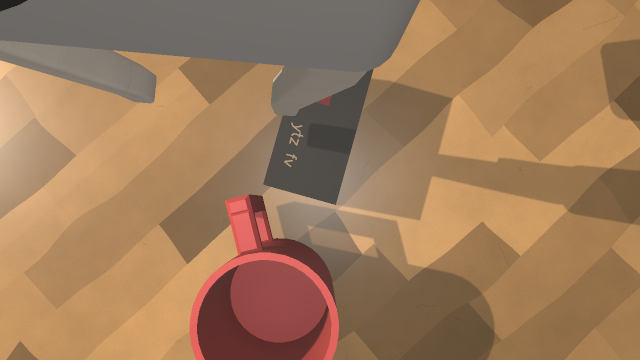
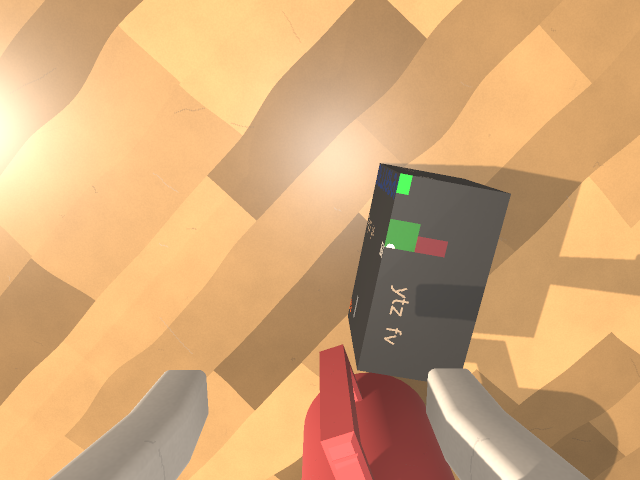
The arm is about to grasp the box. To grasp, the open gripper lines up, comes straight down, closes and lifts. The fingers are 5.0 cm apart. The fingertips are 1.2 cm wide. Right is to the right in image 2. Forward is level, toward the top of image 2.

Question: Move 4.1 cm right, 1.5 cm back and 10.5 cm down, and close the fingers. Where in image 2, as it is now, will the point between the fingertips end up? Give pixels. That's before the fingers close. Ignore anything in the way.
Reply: [406, 295]

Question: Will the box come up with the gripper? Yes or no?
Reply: Yes

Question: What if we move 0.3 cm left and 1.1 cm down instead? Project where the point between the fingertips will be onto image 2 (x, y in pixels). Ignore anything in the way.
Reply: [306, 368]

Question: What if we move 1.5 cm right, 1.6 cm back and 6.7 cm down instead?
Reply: [357, 334]
